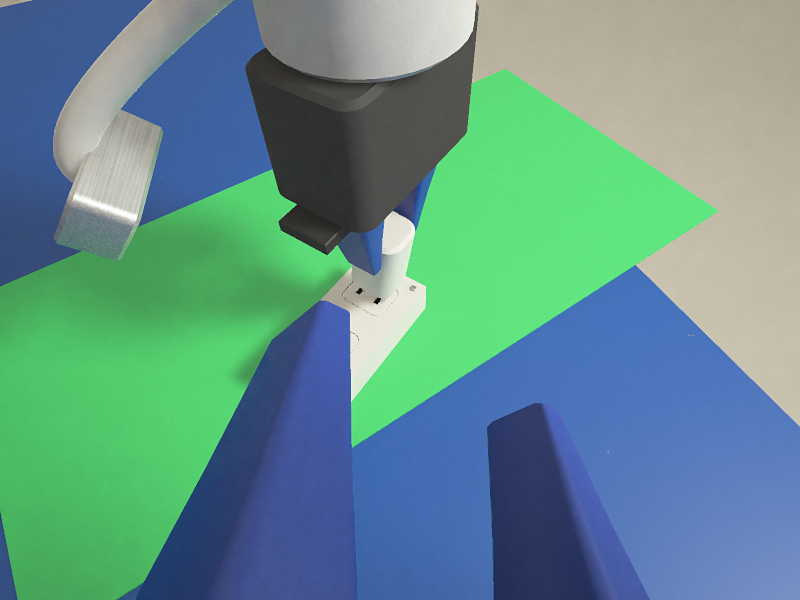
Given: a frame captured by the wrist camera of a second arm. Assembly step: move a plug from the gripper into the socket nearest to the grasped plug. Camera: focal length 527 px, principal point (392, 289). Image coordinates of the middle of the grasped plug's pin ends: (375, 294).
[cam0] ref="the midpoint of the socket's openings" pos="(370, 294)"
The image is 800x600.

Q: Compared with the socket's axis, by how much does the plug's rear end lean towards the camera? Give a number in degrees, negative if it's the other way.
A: 5

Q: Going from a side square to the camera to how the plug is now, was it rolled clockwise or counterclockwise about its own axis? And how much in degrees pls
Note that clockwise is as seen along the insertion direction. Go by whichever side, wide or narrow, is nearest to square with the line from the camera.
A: clockwise, 29°

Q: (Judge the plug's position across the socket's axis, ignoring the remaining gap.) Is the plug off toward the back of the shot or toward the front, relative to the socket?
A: Toward the front

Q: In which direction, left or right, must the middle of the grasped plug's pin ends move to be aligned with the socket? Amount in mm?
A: left, 3 mm

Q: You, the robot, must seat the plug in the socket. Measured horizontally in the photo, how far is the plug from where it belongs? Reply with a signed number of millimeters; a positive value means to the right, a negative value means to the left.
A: +3 mm

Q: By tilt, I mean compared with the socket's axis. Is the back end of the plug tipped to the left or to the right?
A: right
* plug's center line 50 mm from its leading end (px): (383, 241)
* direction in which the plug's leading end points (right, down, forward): [-0.10, 0.53, 0.84]
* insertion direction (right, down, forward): [0.03, 0.60, 0.80]
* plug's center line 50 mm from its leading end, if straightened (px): (369, 234)
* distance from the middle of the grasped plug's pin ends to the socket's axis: 4 mm
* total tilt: 9°
